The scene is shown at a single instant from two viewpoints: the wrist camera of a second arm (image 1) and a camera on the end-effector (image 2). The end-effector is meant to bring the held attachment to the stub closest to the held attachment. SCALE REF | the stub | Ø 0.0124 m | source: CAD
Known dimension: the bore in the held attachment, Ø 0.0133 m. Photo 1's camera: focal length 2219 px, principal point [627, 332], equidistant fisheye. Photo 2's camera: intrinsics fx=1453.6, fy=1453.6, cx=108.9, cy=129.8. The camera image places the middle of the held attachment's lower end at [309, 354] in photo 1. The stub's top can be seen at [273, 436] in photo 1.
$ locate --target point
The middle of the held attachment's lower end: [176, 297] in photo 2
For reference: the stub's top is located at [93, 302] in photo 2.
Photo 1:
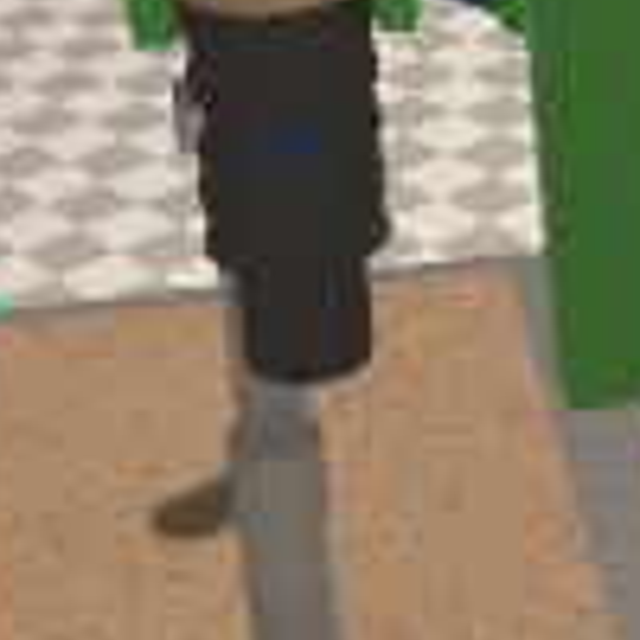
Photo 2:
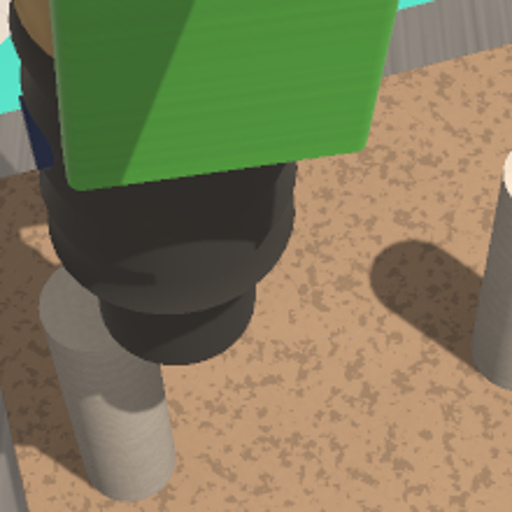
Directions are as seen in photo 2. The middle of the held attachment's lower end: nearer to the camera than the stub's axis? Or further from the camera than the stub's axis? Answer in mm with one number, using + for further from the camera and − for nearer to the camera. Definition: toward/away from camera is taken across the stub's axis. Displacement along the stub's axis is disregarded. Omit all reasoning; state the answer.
-5

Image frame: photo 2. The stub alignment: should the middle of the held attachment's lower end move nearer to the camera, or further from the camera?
Further

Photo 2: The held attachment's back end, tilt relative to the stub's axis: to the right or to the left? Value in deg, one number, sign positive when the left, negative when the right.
-2

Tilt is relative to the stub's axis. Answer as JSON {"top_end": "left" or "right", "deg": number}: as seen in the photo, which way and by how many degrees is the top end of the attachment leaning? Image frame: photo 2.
{"top_end": "right", "deg": 2}

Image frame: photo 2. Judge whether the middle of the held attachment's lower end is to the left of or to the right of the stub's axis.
Right

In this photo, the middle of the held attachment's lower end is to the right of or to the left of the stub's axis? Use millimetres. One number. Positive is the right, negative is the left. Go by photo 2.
9
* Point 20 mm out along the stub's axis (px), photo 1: [256, 297]
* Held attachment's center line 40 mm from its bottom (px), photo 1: [281, 60]
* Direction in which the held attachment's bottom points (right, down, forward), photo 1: [0.02, 0.88, 0.47]
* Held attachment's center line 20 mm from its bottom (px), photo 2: [169, 190]
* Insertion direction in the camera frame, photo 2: [0.11, 0.60, 0.80]
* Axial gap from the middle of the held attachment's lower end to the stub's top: 6 mm
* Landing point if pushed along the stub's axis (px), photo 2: [181, 325]
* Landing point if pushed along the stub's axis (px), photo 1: [314, 396]

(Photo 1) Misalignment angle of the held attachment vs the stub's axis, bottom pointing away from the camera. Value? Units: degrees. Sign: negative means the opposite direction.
-2

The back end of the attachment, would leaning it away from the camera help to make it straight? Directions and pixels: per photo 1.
No
